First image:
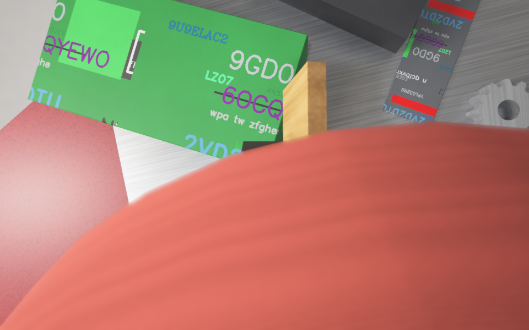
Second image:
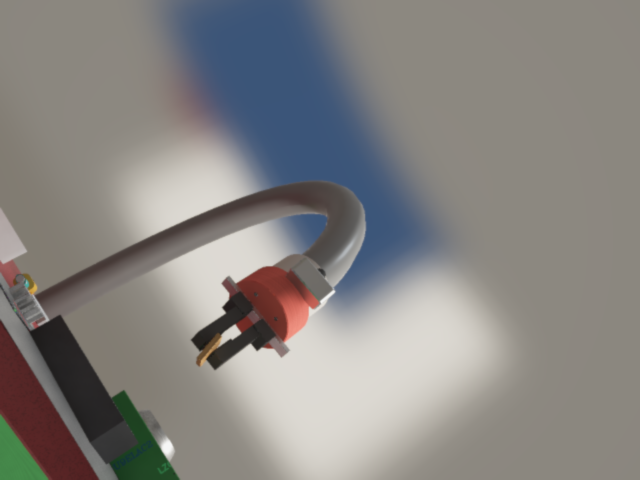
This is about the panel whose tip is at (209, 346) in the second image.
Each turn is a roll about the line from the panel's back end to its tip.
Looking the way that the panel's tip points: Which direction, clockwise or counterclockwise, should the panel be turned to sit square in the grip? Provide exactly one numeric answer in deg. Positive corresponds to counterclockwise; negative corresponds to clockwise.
+11

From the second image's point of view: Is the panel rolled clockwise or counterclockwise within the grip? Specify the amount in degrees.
11 deg counterclockwise

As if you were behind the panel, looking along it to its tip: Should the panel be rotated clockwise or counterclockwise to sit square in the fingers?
Counterclockwise
